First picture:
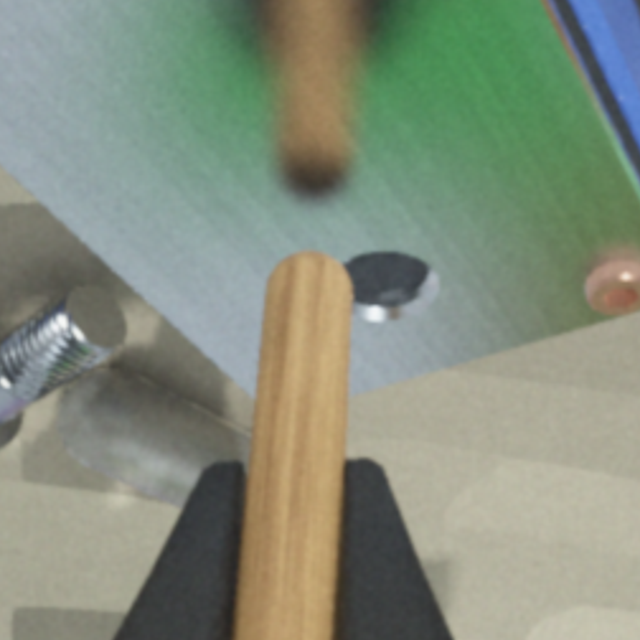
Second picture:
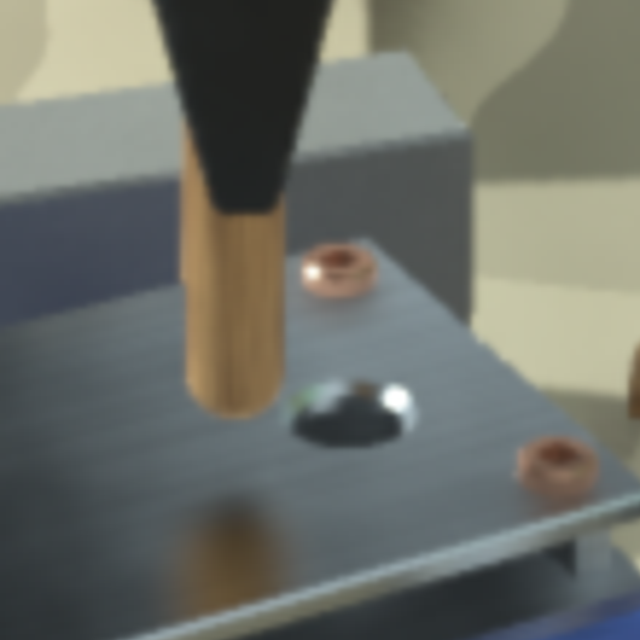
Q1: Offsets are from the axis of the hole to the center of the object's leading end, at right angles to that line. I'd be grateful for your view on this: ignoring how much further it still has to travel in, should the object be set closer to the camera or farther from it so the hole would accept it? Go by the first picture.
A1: farther
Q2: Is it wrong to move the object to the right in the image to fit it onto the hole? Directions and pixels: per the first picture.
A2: No
